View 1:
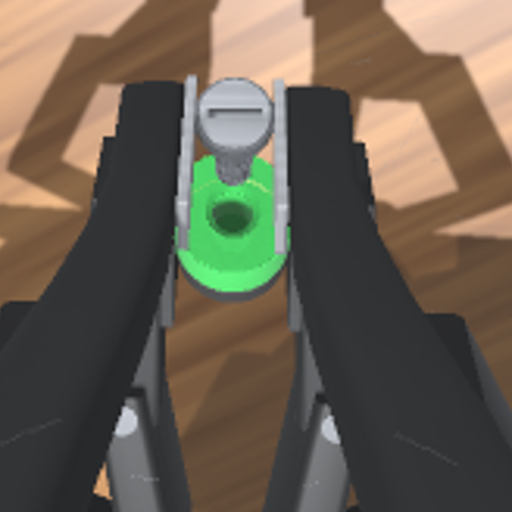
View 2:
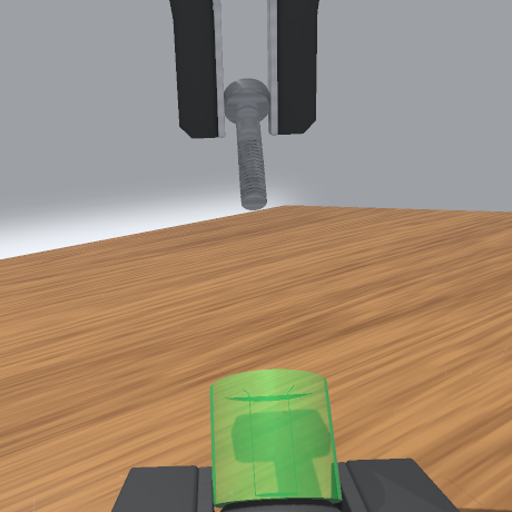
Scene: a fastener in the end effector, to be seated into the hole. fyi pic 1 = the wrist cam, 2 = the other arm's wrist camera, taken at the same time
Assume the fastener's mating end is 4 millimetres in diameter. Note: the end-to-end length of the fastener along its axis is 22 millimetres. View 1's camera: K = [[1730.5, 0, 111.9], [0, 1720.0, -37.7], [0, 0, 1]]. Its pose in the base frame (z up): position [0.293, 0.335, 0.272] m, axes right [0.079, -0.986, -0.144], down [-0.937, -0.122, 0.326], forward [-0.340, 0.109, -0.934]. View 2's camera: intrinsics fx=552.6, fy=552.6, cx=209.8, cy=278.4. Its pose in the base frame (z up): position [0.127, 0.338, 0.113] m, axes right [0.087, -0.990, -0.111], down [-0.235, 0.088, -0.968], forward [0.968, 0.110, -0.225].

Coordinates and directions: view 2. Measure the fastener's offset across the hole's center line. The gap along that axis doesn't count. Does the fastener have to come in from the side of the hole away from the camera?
No
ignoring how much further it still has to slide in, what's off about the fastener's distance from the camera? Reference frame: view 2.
it's too close
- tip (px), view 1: [233, 168]
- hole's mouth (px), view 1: [232, 210]
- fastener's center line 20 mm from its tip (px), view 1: [234, 119]
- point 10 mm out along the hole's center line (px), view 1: [233, 192]
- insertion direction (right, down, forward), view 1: [0.06, 0.35, 0.93]
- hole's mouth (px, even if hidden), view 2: [268, 386]
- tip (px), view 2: [254, 203]
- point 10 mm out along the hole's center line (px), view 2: [262, 315]
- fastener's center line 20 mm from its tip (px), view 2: [246, 103]
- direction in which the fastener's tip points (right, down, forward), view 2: [0.03, 0.89, -0.45]
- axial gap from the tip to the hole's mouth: 27.5 mm
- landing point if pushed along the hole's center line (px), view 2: [268, 383]
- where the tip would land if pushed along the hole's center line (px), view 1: [232, 222]
